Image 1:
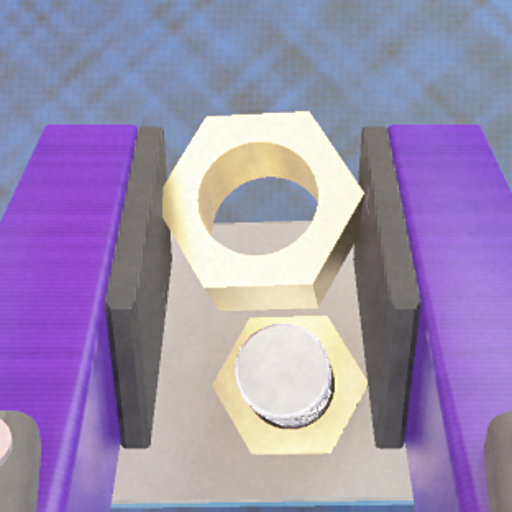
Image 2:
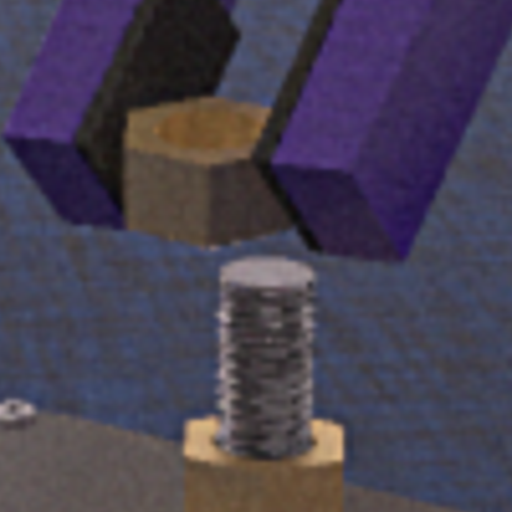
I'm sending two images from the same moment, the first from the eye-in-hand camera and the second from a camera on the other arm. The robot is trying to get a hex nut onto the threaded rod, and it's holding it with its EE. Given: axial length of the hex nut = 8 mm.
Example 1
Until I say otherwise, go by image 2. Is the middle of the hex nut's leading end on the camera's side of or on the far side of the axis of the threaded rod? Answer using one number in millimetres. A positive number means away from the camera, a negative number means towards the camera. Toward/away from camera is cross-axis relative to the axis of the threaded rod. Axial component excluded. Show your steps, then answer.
Leading end at (210, 212), threaded rod at (267, 271)
Gap along the axis ≈ 9.5 mm
Pushed straight on, it lands at (208, 305)
Its miss has a component of 35.4 px towards the camera
Scale that way ≈ 3.18 px/mm
Offset = 35.4 / 3.18 = 11.1 mm
Answer: -11.1
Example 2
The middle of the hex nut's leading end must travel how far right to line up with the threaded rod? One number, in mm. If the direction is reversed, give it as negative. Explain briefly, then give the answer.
Leading end at (210, 212), threaded rod at (267, 271)
Gap along the axis ≈ 9.5 mm
Pushed straight on, it lands at (208, 305)
Its miss has a component of 58.1 px left
Scale that way ≈ 10.05 px/mm
Offset = 58.1 / 10.05 = 5.8 mm
Answer: 5.8
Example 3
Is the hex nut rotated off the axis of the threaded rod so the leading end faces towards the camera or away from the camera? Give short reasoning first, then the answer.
Leading end at (210, 212)
10 mm back along its center line: (209, 115)
If it were straight, that would be at (211, 111)
The difference has a component of 2.9 px towards the camera
At about 2.64 px/mm, that's 2.9 / 2.64 = 1.1 mm
Its back end leans asin(1.1 / 10) = 6° that way, so its leading end points away from the camera
Answer: Away
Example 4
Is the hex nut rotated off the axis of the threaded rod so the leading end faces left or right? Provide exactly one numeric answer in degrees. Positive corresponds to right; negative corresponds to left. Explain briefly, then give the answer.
Leading end at (210, 212)
10 mm back along its center line: (209, 115)
If it were straight, that would be at (211, 111)
The difference has a component of 1.3 px left
At about 10.38 px/mm, that's 1.3 / 10.38 = 0.1 mm
Its back end leans asin(0.1 / 10) = 1° that way, so its leading end points right
Answer: 1
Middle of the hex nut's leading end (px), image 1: (268, 228)
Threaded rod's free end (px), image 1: (282, 369)
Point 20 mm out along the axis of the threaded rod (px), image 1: (270, 346)
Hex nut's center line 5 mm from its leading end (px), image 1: (262, 211)
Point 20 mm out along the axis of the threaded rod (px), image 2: (270, 79)
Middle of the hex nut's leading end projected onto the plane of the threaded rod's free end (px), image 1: (273, 249)
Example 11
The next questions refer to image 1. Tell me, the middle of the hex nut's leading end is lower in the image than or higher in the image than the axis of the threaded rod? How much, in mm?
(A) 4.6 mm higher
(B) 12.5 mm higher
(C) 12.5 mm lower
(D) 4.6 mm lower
B
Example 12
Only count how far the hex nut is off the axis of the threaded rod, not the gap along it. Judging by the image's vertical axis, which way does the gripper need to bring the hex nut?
Down
